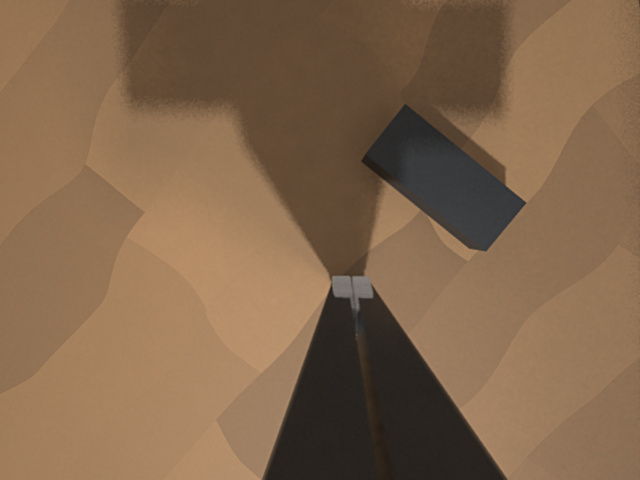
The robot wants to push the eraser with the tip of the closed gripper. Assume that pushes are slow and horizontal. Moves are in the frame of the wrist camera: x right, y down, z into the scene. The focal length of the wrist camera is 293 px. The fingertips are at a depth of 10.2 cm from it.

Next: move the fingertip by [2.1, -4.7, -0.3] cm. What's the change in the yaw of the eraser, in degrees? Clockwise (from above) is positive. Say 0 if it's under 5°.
35
